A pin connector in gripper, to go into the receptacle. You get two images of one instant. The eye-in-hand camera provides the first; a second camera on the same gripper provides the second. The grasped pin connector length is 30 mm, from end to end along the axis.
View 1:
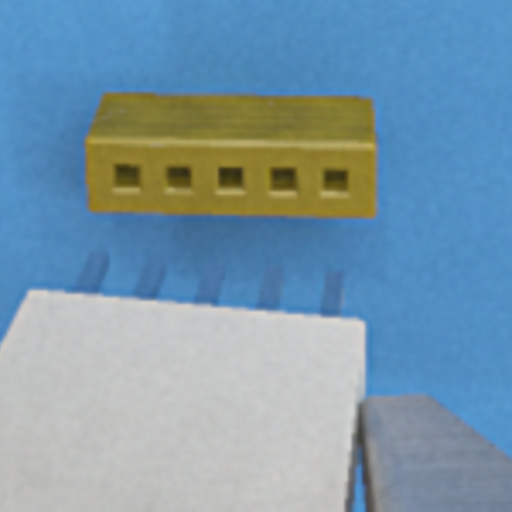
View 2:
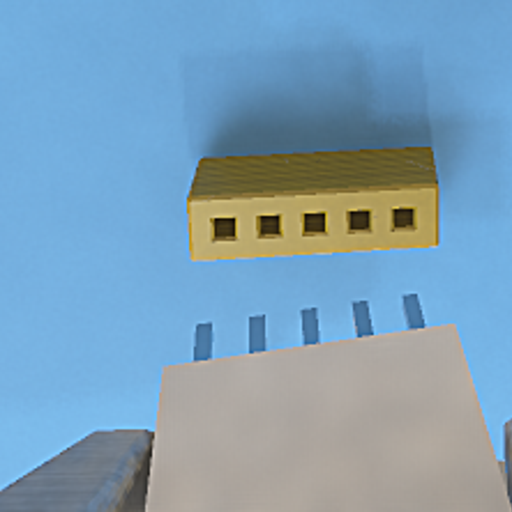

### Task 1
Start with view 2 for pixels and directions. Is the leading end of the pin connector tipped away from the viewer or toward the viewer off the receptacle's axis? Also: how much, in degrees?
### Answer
Away, 1°

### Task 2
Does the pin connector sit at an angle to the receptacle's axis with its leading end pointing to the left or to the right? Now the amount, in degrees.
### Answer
Left, 6°

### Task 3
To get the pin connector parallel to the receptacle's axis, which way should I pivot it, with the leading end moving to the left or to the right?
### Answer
Right

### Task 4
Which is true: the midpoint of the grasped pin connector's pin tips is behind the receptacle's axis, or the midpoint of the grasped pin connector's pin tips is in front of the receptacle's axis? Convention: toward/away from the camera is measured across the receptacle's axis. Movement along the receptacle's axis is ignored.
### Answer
Behind

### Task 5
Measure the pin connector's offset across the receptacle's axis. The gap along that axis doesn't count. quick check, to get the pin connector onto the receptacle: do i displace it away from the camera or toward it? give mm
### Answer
toward the camera, 1 mm

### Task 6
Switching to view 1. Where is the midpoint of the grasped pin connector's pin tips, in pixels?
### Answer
[215, 269]

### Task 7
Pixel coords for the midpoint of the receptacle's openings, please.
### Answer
[230, 180]

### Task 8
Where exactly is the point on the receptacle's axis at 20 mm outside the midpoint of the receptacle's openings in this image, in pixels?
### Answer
[207, 332]

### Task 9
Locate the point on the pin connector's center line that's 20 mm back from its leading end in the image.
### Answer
[155, 470]

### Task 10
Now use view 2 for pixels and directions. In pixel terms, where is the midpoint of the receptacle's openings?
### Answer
[314, 224]

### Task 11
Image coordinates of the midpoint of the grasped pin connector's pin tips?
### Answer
[309, 315]

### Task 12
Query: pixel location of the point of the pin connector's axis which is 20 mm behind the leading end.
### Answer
[324, 482]

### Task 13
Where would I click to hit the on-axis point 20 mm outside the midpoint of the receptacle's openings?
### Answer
[306, 349]

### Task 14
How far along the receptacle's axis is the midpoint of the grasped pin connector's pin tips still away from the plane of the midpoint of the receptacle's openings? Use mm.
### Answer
14 mm

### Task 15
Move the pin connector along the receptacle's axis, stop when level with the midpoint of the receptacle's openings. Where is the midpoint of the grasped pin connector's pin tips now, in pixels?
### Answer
[314, 232]

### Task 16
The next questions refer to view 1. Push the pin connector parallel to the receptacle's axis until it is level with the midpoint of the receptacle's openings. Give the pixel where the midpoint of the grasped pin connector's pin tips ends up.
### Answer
[230, 170]
